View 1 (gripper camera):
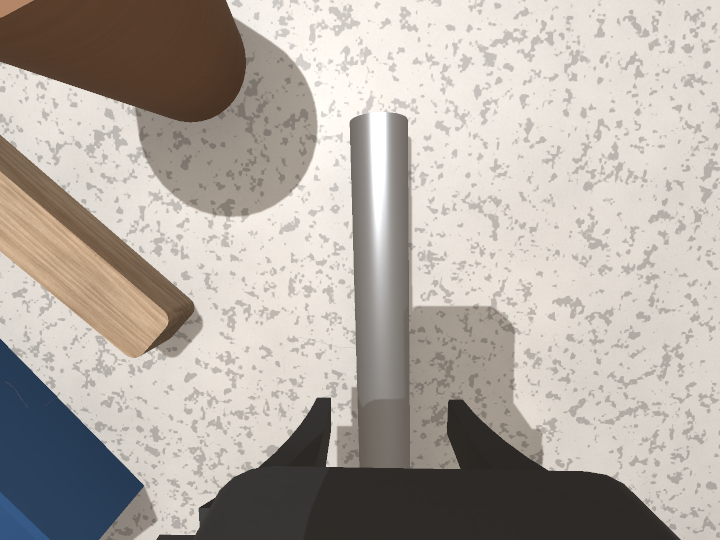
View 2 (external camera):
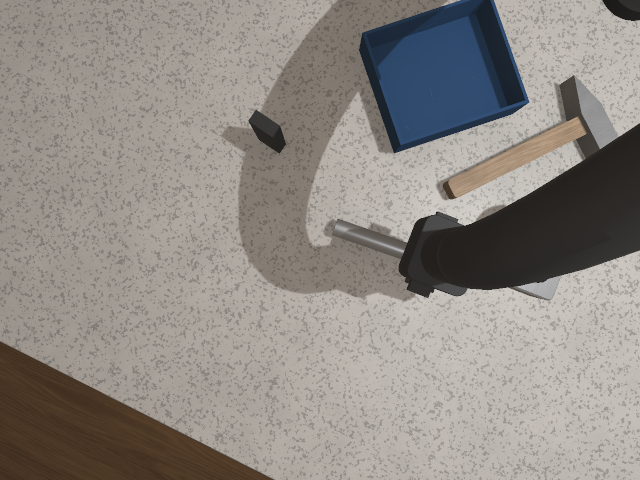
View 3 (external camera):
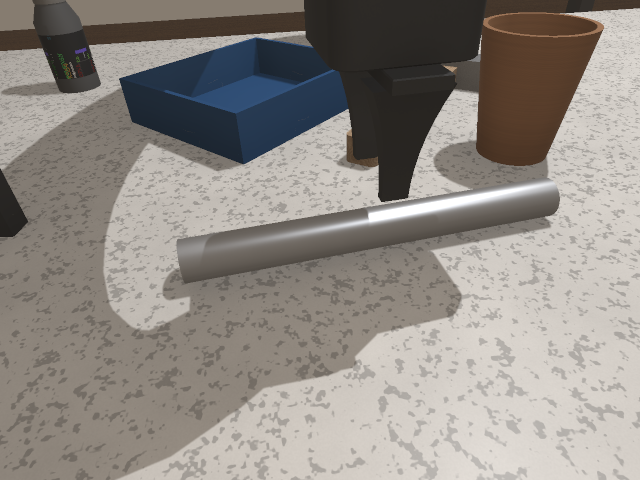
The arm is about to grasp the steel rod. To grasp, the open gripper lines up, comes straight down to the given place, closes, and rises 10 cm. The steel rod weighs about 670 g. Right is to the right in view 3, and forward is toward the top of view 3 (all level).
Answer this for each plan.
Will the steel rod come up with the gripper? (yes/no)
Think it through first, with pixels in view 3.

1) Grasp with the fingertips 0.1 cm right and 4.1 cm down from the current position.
Open fingertips: (367, 220) and (389, 262)
Their height above the table: 0.2 cm
Way in: clear.
The fingers overlap it by 2.1 cm from their tips.
Width at the pads: 2.2 cm
Once gripped, the pads press on it head-on.
Weight: about 670 g
Center of mass: (377, 226), 0.1 cm horizontally from the middle of where it's gripped
The pads can hold that.
Answer: yes
